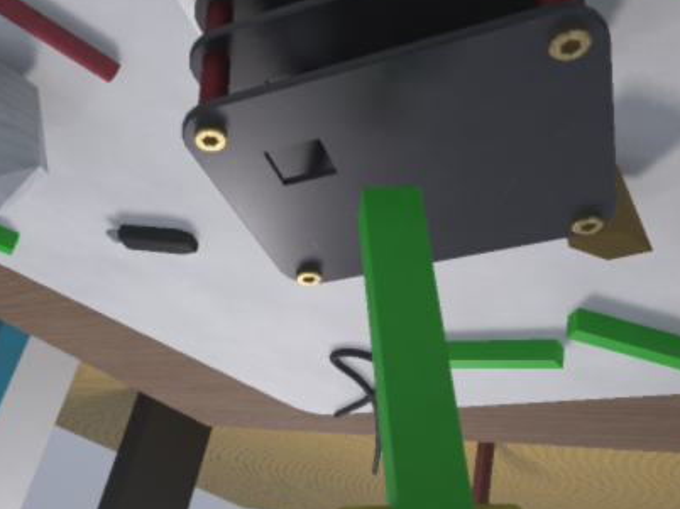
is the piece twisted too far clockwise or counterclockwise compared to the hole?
clockwise

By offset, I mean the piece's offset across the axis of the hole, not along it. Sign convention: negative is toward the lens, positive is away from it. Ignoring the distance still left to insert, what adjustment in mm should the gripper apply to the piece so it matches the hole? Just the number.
1

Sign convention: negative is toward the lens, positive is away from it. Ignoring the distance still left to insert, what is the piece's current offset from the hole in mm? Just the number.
-1

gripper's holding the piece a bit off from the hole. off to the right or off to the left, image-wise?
to the right

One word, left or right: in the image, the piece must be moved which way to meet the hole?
left

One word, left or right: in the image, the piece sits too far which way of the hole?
right
